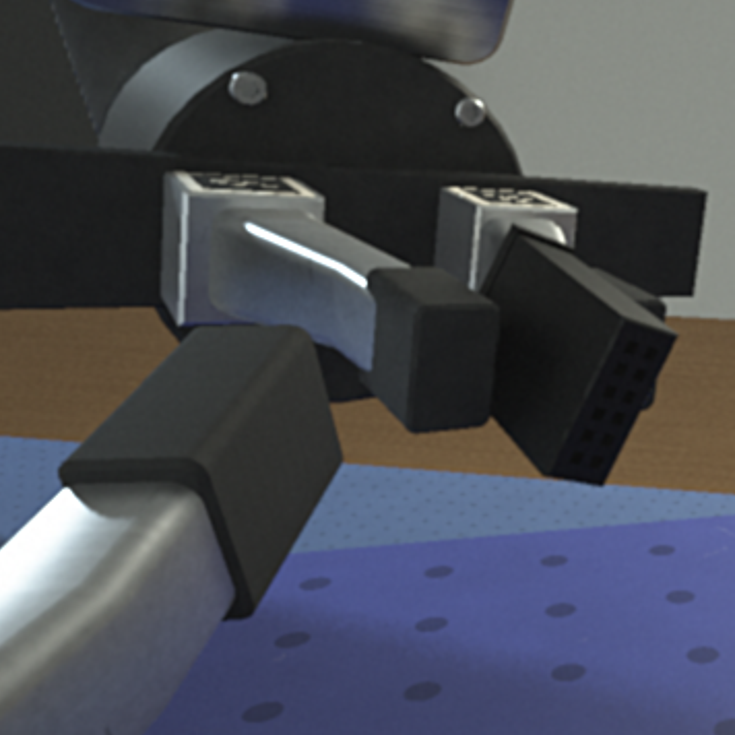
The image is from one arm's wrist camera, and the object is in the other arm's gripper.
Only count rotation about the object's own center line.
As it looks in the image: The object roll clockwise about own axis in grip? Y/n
yes

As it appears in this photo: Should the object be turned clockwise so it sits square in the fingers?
no

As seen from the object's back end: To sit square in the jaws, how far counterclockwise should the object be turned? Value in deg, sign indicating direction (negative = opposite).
-18

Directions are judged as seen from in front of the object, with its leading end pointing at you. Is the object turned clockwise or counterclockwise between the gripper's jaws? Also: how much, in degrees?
clockwise, 18 degrees
